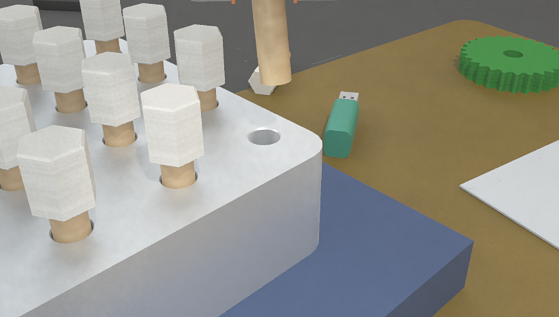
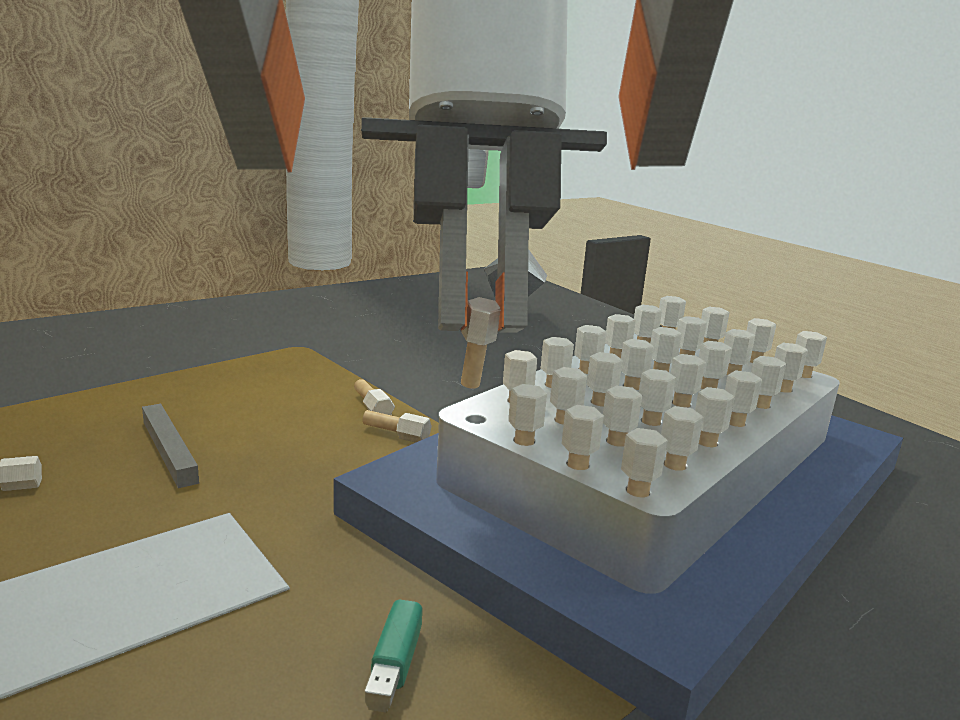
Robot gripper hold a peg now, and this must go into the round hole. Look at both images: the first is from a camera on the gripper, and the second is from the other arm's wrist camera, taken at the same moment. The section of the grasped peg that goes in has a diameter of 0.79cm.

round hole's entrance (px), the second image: [475, 419]
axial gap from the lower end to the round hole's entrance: 16.2 mm
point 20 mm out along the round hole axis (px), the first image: [262, 66]
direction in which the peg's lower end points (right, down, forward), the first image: [0.09, 0.91, 0.41]
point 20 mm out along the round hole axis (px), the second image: [478, 375]
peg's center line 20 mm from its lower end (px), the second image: [477, 340]
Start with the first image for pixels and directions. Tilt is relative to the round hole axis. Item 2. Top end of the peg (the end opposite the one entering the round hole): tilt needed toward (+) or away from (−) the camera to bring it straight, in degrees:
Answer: 8°
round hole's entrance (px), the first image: [264, 136]
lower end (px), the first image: [275, 80]
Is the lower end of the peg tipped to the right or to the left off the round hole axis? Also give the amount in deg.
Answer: 5° right
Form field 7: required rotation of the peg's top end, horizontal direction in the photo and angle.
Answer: Right, 5°
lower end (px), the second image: [470, 383]
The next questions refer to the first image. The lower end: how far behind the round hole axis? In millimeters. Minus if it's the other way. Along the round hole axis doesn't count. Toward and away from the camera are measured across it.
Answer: -0.2
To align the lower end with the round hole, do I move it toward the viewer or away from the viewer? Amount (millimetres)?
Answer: 0.2 mm away
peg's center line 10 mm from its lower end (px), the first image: [272, 41]
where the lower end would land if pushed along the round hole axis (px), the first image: [276, 136]
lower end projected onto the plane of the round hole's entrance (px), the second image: [468, 418]
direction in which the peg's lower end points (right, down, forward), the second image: [-0.16, 0.86, 0.48]
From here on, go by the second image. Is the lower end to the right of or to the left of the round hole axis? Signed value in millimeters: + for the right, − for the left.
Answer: -3.2
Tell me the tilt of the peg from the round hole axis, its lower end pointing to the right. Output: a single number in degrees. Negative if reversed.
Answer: -6
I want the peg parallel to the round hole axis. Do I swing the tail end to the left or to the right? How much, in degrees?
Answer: 6° left
